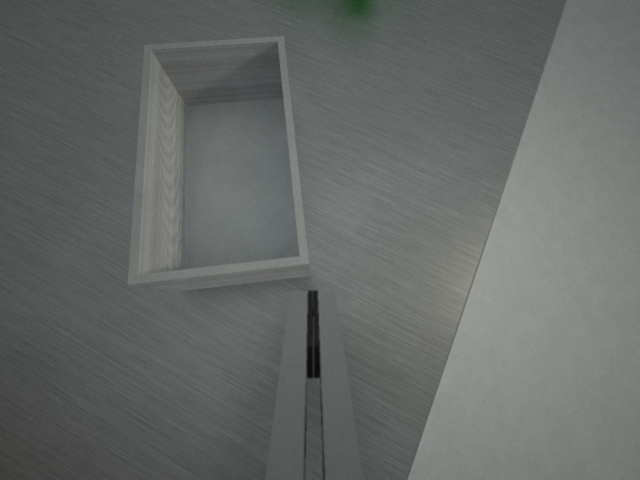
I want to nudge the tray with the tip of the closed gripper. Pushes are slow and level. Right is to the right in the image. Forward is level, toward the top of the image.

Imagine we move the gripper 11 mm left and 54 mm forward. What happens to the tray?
It slides, and turns counterclockwise by about 10° (seen from above).

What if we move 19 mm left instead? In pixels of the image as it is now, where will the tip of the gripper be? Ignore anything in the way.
[272, 304]

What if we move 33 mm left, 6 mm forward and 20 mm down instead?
[251, 293]

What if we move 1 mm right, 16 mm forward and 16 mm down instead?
[314, 274]

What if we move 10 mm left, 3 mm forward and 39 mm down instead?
[295, 299]

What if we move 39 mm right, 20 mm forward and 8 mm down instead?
[389, 265]

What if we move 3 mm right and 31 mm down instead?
[317, 305]

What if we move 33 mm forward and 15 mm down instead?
[313, 242]
